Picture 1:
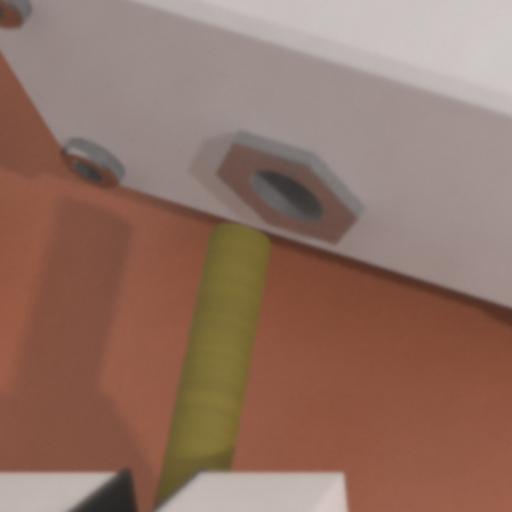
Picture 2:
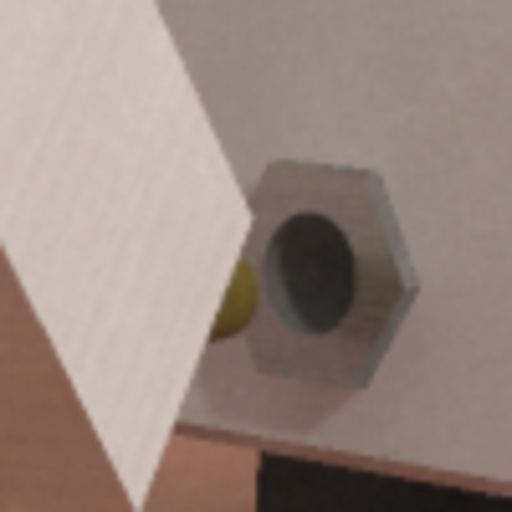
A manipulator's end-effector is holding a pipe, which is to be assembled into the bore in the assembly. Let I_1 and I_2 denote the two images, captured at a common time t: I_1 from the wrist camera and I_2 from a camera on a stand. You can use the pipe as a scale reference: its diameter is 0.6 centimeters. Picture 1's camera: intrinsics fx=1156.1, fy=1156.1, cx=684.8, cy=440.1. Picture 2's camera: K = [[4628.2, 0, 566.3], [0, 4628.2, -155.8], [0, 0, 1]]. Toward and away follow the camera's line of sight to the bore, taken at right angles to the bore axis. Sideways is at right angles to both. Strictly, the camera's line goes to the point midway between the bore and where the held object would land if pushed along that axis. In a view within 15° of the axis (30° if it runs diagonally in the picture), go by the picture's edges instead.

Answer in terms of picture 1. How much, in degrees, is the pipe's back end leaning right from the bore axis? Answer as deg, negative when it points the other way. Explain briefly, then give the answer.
Tip at [240, 240]
20 mm back along its center line: [206, 416]
If it were straight, that would be at [144, 405]
The difference has a component of 59.2 px right
At about 11.29 px/mm, that's 59.2 / 11.29 = 5.2 mm
Its back end leans asin(5.2 / 20) = 15° that way, so its tip points left
So: 15
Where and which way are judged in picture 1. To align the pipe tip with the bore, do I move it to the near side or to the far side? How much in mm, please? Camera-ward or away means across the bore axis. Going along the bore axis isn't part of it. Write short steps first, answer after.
Picture 1: tip at [240, 240], bore at [286, 196]
Picture 2: tip at [215, 292], bore at [309, 273]
Let g be the gap along the axis, d the offset away from picture 1's camera, and s the offset to the right in picture 1
s ≈ -1.8 mm
In picture 1 it looks 6.3 mm out along the axis: 0.89 g + 0.46 d = 6.3
In picture 2 it looks 0.7 mm across the axis (down is positive): 0.79 d + 0.62 s = 0.7
Solving: g = 5.9 mm, d = 2.3 mm
So: 2.3 mm to the near side
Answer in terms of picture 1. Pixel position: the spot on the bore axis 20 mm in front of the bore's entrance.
[195, 355]
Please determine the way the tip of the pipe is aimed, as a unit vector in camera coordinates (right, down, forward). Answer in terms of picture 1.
[0.00, -0.91, 0.41]
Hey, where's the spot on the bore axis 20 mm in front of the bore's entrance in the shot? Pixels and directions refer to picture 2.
[93, 291]
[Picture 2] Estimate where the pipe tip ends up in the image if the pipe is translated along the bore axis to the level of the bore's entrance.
[277, 287]
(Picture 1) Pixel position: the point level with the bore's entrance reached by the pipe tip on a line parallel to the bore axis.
[265, 195]
